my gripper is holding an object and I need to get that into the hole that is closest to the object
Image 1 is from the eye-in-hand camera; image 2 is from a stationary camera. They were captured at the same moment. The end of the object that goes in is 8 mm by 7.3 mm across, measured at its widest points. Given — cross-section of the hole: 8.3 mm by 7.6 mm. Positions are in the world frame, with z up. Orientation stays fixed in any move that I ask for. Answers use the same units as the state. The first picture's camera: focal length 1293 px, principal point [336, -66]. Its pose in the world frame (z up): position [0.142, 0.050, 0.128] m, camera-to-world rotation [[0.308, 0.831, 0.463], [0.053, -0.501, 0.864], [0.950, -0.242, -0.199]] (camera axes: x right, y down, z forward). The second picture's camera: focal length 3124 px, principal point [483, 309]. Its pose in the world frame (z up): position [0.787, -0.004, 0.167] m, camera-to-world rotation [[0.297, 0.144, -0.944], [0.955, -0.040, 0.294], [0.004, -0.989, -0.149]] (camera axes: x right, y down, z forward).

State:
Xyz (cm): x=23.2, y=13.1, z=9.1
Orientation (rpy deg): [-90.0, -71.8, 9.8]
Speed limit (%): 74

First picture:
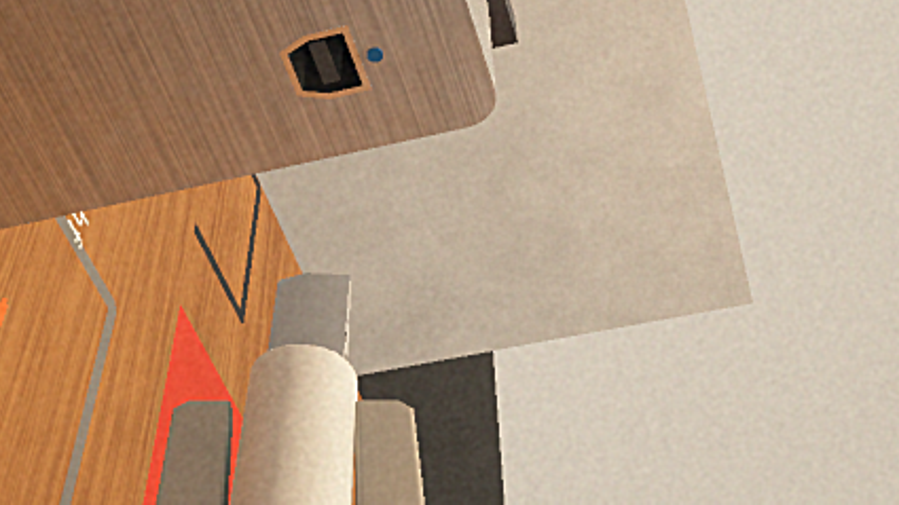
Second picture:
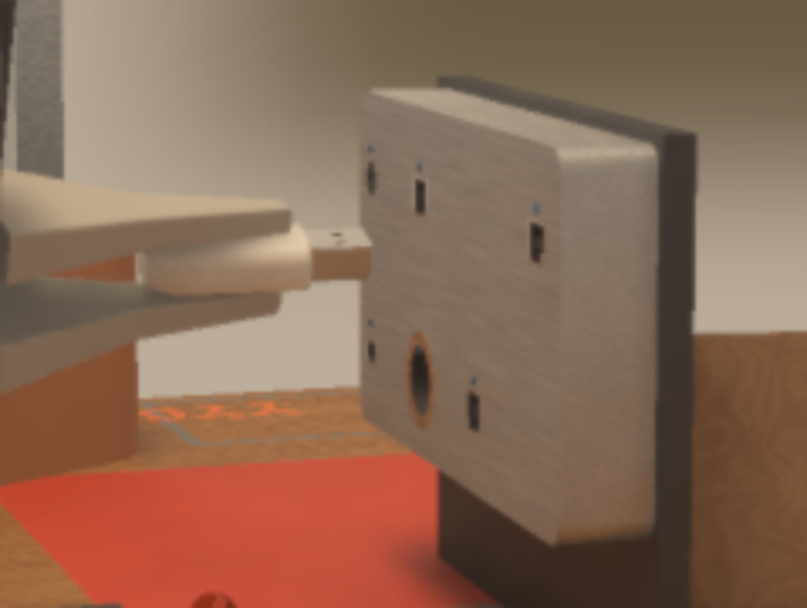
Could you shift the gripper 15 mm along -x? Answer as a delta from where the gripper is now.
x=-1.5, y=0.0, z=0.0
